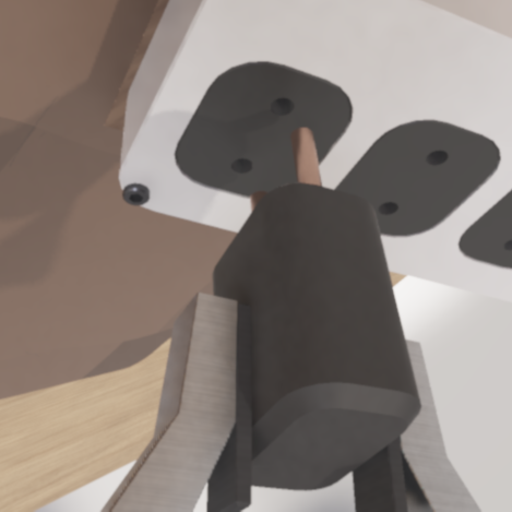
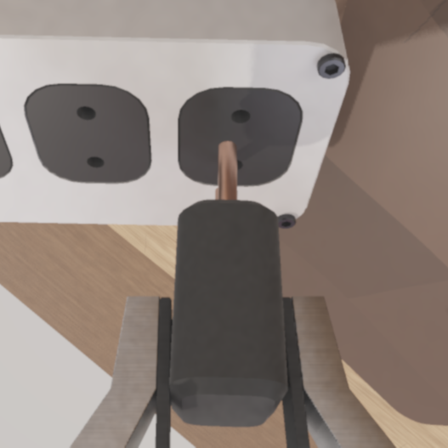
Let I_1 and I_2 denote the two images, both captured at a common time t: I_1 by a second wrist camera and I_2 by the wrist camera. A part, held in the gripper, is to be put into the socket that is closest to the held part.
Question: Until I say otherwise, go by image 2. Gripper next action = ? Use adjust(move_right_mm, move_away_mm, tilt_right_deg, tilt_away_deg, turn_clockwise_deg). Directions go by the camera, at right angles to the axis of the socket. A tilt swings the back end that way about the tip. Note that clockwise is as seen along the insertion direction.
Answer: adjust(3.3, -0.8, 1, -3, 1)
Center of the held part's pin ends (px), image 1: [279, 166]
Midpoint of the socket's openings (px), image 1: [261, 137]
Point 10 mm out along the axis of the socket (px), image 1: [263, 173]
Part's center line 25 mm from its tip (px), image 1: [293, 266]
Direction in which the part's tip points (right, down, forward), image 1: [-0.07, -0.76, 0.65]
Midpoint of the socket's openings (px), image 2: [237, 142]
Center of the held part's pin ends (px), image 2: [225, 168]
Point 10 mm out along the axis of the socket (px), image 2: [238, 172]
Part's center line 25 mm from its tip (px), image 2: [225, 256]
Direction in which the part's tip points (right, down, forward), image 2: [0.03, -0.86, 0.51]
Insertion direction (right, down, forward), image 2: [0.02, -0.83, 0.55]
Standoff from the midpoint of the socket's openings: 8 mm
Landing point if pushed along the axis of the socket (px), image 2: [224, 144]
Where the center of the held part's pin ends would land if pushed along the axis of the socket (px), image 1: [277, 138]

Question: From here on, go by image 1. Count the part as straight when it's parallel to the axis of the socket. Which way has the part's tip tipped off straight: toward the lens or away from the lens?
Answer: Away from the lens, by 2°.

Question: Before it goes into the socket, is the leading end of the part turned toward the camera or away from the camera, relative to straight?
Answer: away
